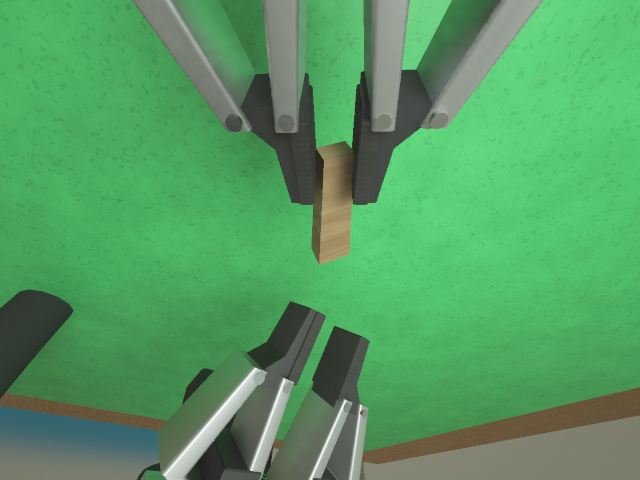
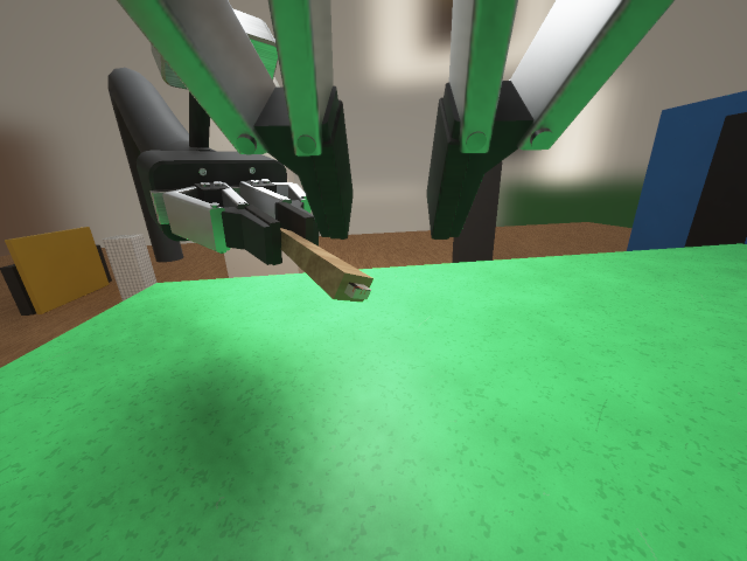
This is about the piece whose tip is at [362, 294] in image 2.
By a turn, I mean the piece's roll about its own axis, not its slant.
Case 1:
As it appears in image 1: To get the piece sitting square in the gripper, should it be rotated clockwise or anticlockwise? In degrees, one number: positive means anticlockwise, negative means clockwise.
-24
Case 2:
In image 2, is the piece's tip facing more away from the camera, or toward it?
Toward
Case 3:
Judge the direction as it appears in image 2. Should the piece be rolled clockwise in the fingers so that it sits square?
No
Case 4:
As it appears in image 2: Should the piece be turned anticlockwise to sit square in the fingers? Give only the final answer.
Yes
